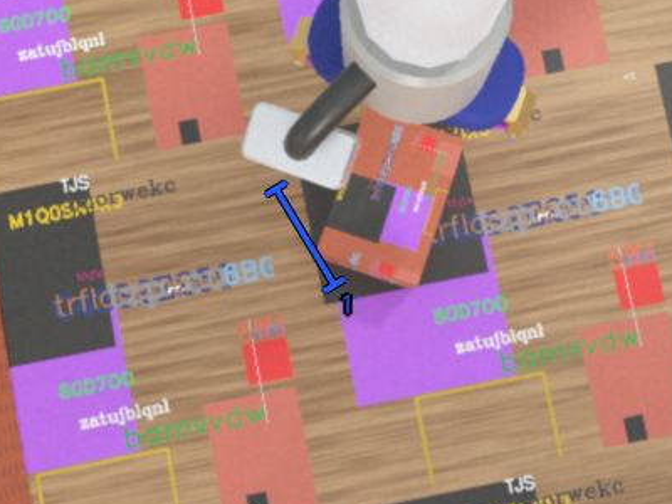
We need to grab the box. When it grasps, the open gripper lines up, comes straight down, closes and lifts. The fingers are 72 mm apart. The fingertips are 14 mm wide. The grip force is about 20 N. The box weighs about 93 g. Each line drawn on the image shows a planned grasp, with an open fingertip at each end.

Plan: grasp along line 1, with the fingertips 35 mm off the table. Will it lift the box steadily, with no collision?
No
